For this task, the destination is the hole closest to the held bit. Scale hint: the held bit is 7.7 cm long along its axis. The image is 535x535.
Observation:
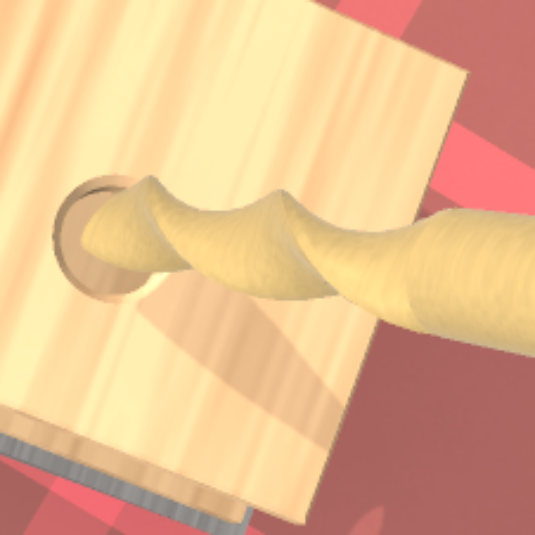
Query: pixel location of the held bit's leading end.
[116, 218]

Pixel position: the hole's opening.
[116, 239]

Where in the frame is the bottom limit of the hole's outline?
[116, 293]

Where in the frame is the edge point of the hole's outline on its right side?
[169, 240]

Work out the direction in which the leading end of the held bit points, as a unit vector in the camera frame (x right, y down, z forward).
[-0.42, -0.22, 0.88]

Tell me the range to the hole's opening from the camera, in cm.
14.1 cm

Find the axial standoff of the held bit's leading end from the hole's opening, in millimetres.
3

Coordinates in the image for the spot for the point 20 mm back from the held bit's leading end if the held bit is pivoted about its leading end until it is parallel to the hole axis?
[179, 168]

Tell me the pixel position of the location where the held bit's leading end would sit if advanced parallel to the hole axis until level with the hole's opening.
[108, 225]

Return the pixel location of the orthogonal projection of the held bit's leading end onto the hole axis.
[124, 232]

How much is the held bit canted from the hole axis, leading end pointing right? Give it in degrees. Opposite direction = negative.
-15

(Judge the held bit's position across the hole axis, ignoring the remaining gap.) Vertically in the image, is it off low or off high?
High

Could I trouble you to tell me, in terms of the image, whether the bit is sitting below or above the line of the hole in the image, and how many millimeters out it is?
Above, 1 mm

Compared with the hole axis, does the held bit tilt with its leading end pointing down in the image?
no

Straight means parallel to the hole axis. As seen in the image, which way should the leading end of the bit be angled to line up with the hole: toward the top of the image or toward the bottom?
bottom
